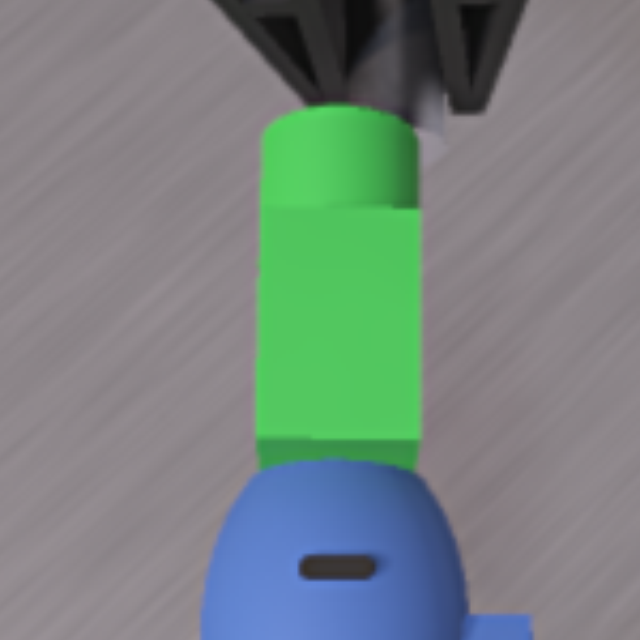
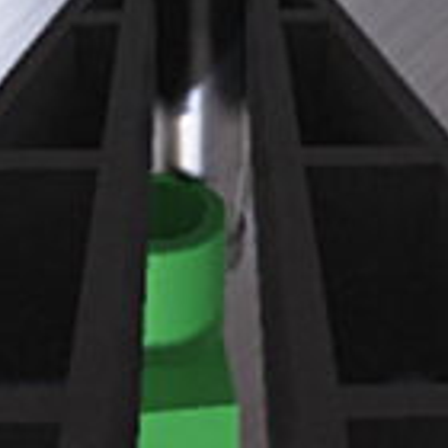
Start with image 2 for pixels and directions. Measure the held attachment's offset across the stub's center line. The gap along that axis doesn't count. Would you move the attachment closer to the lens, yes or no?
No
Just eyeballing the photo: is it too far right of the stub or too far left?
It's too far left.
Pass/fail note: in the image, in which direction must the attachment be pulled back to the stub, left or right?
Right
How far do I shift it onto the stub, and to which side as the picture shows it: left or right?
4.8 mm to the right
